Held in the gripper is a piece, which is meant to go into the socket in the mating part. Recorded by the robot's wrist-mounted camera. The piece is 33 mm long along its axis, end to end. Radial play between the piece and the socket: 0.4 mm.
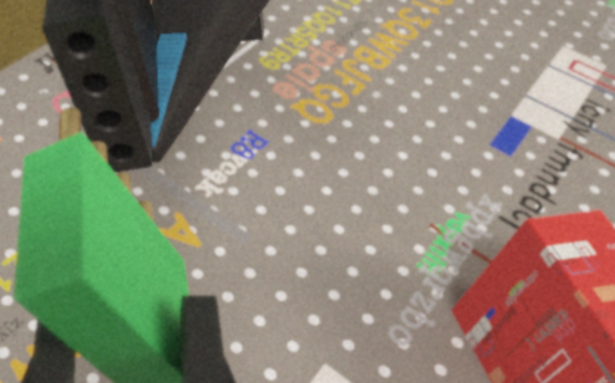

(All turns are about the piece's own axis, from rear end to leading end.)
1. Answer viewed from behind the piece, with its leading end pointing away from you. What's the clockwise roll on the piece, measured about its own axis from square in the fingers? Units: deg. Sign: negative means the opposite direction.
-28
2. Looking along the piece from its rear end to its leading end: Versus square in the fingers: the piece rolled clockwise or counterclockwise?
Counterclockwise
